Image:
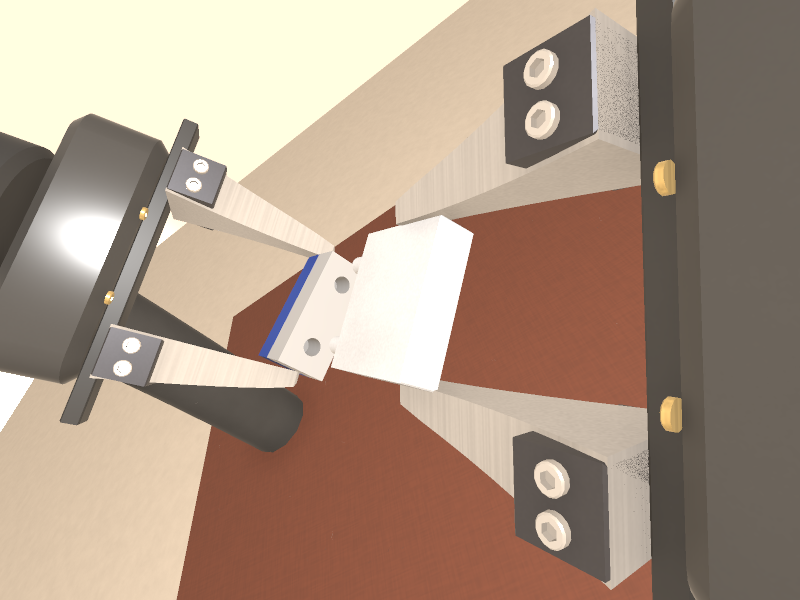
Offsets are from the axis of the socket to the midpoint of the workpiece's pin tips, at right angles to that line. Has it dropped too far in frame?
No

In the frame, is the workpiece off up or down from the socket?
up

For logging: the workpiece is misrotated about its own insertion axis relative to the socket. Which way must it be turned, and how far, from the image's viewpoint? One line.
clockwise 10 degrees

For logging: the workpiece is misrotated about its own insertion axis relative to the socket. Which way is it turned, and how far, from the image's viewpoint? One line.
counterclockwise 10 degrees

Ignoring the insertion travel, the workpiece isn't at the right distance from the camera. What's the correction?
Move it farther from the camera.

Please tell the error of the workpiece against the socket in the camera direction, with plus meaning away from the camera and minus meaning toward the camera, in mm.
-7 mm

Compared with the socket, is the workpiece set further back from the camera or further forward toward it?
Further forward

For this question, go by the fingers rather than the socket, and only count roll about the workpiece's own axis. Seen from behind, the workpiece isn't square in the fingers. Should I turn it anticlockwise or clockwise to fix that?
anticlockwise

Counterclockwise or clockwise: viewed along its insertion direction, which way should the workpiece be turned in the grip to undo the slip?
It should be turned counterclockwise in the grip.

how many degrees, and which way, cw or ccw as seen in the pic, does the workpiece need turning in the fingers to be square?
19° ccw
